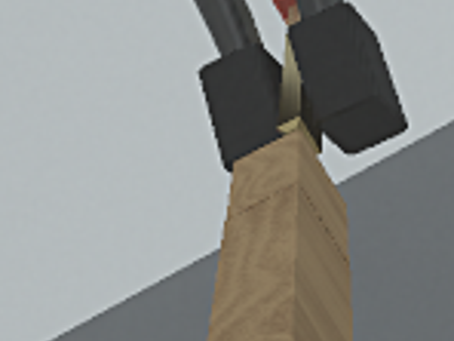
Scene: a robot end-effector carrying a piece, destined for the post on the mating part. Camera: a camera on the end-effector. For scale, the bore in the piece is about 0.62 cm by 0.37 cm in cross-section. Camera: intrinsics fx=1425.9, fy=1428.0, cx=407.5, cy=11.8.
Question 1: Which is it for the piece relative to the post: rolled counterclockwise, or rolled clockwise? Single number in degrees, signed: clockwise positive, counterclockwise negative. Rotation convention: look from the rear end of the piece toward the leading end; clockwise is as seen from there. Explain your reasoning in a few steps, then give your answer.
Across its leading end, its midline runs from x=256, y=202 to x=324, y=167
Matched to the post, that would run from x=256, y=202 to x=324, y=167
So it's rolled about 0°
Answer: 0
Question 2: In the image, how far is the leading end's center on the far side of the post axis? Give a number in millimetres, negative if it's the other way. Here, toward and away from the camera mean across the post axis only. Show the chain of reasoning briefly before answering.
Leading end at x=290, y=185, post at x=299, y=143
Gap along the axis ≈ 22.6 mm
Pushed straight on, it lands at x=295, y=108
Its miss has a component of 34.5 px toward the camera
Scale that way ≈ 7.36 px/mm
Offset = 34.5 / 7.36 = 4.7 mm
Answer: -4.7
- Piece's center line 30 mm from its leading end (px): x=284, y=327
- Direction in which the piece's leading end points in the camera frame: [-0.06, -0.31, 0.95]
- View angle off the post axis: 23°
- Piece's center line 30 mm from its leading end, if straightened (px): x=281, y=327
